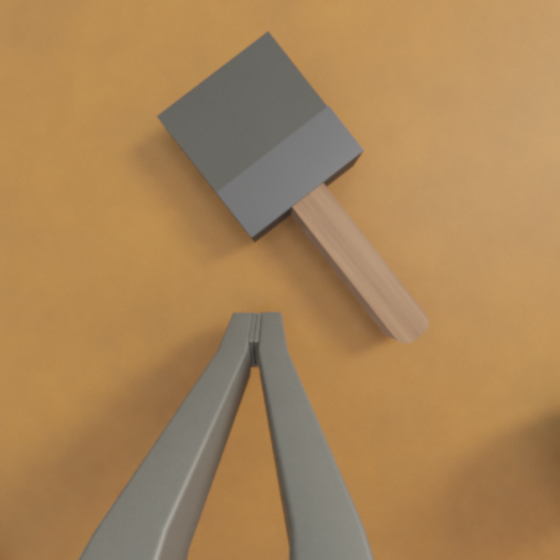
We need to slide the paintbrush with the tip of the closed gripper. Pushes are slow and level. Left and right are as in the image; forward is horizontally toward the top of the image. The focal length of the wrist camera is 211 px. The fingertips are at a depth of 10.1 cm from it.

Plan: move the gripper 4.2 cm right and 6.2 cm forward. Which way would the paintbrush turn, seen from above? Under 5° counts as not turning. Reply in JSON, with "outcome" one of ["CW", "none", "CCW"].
{"outcome": "CCW"}
